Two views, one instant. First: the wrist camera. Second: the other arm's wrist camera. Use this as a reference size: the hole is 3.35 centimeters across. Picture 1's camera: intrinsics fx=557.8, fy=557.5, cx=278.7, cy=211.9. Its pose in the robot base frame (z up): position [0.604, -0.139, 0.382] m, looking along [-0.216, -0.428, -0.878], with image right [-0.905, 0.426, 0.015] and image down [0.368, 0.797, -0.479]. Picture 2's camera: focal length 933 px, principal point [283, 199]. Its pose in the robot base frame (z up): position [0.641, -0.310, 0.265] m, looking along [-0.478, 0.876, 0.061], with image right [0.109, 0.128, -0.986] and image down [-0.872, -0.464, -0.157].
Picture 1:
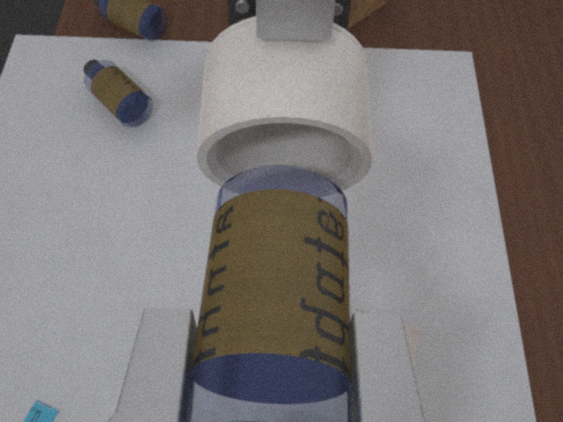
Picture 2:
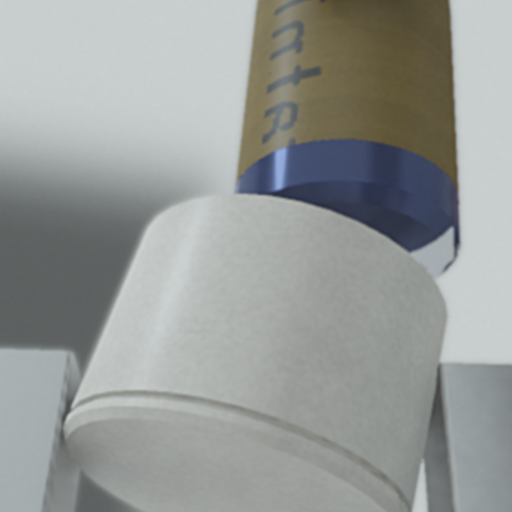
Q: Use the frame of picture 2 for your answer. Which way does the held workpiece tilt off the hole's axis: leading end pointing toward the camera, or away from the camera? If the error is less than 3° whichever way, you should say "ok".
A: ok

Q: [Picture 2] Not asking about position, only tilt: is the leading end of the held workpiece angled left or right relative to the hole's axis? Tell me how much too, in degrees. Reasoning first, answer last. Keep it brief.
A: Leading end at [343, 258]
30 mm back along its center line: [349, 90]
If it were straight, that would be at [385, 100]
The difference has a component of 37.6 px left
At about 6.43 px/mm, that's 37.6 / 6.43 = 5.8 mm
Its back end leans asin(5.8 / 30) = 11° that way, so its leading end points right
Answer: Right, 11°
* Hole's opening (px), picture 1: [284, 164]
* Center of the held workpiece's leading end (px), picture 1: [282, 200]
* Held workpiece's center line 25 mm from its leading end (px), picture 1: [276, 292]
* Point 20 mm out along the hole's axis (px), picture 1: [282, 242]
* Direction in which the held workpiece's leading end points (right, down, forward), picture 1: [0.06, -0.82, 0.56]
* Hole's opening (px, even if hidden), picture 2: [291, 291]
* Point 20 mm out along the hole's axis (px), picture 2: [325, 177]
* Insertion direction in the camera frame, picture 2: [-0.26, 0.78, -0.57]
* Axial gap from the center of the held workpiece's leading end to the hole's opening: 7.1 mm
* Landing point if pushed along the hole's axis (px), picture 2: [332, 301]
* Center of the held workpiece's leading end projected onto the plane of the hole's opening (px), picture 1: [282, 175]

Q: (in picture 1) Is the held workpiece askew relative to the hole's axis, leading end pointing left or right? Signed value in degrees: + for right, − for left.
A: +2

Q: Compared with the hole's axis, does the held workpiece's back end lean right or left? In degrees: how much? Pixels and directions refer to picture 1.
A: Left, 2°
